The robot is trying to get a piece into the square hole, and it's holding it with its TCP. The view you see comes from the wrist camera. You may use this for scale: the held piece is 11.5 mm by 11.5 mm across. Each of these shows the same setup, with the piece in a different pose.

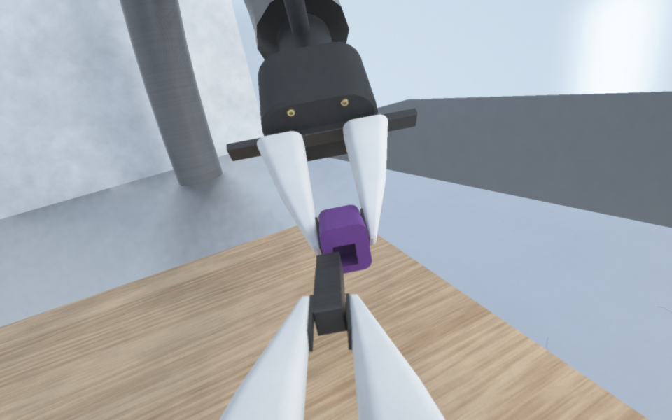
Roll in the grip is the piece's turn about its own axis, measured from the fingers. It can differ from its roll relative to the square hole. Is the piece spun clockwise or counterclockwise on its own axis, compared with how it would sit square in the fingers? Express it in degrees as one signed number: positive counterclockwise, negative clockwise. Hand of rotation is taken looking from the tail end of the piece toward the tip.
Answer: 9

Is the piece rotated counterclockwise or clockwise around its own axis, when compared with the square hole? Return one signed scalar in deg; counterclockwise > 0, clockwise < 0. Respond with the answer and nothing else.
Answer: 1

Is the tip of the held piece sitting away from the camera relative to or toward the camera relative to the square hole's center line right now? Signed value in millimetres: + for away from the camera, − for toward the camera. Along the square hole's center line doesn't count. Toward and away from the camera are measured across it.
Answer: 0.8

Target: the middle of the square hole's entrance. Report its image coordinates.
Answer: (345, 255)

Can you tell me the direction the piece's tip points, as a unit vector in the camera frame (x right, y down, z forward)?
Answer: [-0.03, -0.33, 0.94]

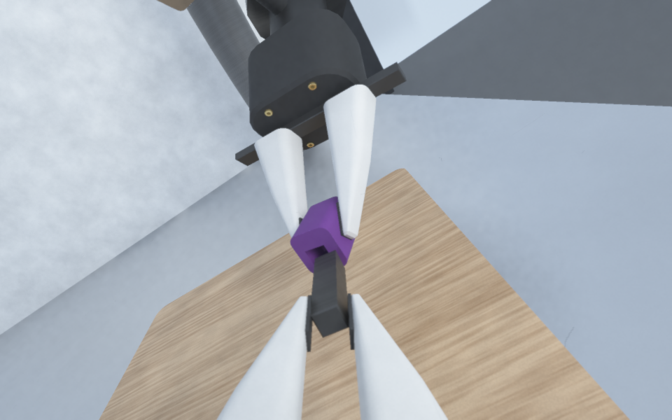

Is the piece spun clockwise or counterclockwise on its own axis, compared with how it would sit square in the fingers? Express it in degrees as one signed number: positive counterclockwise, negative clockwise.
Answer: 23

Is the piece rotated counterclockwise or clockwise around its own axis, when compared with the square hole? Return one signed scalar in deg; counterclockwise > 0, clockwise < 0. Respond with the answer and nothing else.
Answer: -5

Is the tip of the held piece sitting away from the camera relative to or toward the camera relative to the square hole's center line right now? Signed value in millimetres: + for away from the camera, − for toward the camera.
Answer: -3.1

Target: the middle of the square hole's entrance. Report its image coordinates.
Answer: (320, 257)

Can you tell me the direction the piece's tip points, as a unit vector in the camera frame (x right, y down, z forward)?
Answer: [-0.03, -0.33, 0.94]

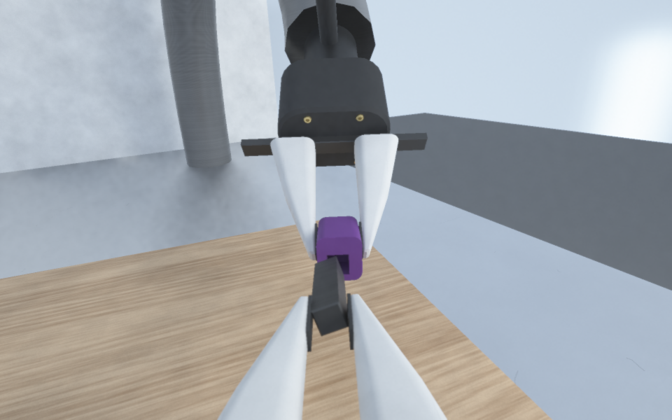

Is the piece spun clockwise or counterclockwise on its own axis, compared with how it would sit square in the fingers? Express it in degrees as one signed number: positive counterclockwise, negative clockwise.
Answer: 18

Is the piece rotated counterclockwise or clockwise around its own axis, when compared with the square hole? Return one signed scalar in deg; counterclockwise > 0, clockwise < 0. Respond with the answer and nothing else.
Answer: 18

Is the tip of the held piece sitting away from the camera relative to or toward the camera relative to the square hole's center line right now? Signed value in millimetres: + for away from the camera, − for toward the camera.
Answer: -3.1

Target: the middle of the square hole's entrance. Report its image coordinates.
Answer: (338, 264)

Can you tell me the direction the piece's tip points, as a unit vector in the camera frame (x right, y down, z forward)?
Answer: [-0.03, -0.24, 0.97]

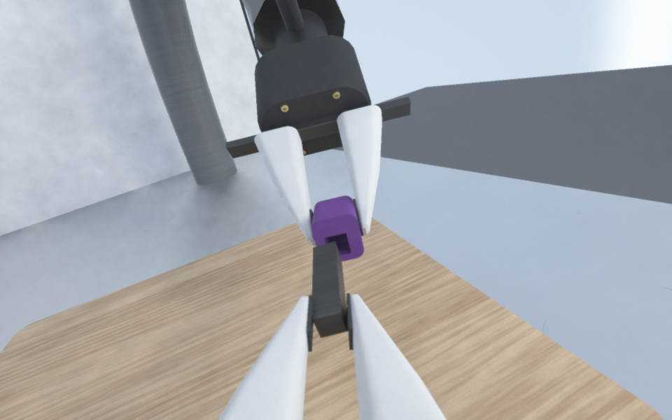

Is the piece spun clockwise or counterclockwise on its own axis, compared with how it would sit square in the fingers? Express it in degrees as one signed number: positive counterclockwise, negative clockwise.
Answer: 14

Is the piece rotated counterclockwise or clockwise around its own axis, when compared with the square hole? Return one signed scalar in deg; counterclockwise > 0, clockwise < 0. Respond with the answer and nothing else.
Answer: 3

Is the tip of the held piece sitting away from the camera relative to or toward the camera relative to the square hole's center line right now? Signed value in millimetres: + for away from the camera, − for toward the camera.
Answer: -1.1

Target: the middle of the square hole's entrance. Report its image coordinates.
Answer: (337, 245)

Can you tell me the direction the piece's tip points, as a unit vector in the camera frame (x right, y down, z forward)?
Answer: [-0.06, -0.47, 0.88]

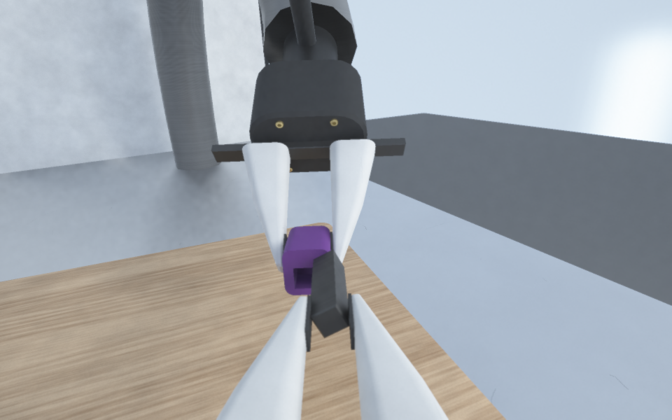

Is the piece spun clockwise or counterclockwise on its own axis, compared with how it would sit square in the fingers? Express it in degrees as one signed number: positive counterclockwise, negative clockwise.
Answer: 26

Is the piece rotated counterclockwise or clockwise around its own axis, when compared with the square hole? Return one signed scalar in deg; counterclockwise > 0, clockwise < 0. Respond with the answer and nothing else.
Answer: 26

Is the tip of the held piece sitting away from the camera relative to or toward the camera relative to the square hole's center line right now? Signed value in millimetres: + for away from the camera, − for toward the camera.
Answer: -10.0

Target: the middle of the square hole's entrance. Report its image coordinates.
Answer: (305, 278)

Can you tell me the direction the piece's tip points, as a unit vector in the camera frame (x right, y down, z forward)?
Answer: [-0.04, -0.34, 0.94]

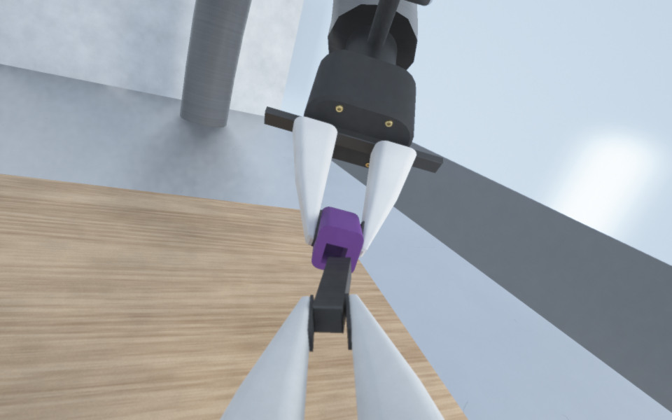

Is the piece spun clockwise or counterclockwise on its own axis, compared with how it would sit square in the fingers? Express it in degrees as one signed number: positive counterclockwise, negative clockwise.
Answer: 0

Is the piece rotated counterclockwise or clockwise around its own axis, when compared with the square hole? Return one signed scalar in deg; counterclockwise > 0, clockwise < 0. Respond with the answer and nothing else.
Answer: 18

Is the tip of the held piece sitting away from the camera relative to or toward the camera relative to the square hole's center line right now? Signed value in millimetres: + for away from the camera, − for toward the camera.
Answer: 0.7

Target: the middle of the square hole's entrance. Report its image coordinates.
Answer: (334, 255)

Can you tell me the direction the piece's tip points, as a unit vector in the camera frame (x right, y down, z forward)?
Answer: [0.09, -0.27, 0.96]

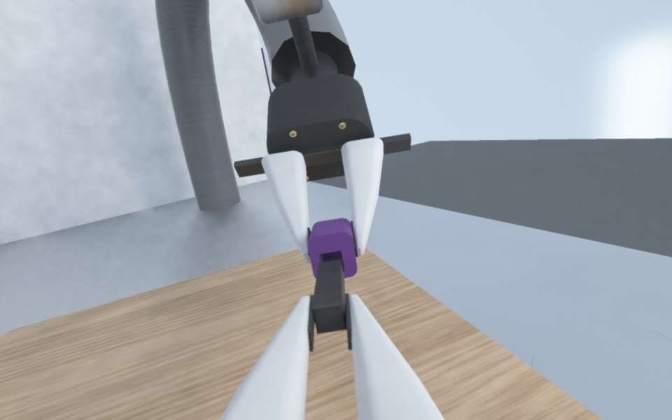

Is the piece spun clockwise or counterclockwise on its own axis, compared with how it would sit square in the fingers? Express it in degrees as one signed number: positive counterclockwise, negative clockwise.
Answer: 7

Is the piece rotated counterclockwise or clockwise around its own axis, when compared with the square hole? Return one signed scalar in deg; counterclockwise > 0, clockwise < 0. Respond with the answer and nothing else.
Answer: 0

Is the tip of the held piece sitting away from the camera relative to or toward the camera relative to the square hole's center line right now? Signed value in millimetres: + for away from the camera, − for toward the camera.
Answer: -0.2

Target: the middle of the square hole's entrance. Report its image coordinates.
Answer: (332, 262)

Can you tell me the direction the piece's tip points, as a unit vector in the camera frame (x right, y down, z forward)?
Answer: [-0.01, -0.22, 0.98]

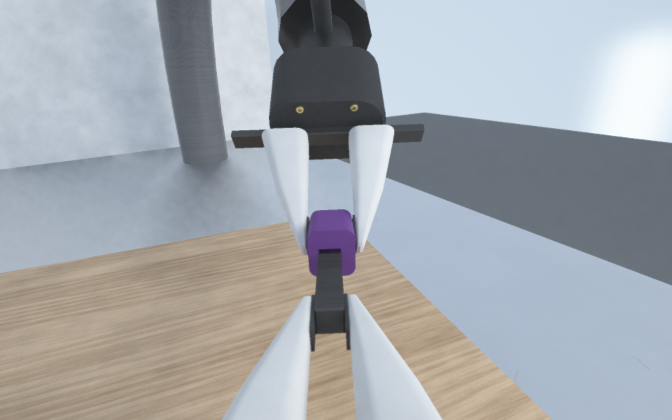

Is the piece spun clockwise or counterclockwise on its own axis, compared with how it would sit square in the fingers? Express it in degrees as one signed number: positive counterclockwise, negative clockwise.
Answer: 0

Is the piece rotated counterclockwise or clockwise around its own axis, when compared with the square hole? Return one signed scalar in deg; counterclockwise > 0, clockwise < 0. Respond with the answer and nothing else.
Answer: 0

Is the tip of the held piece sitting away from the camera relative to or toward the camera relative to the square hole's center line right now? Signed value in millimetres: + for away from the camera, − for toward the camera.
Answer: 0.0

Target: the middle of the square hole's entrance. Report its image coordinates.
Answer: (330, 259)

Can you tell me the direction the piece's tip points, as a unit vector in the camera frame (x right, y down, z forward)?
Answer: [-0.03, -0.33, 0.94]
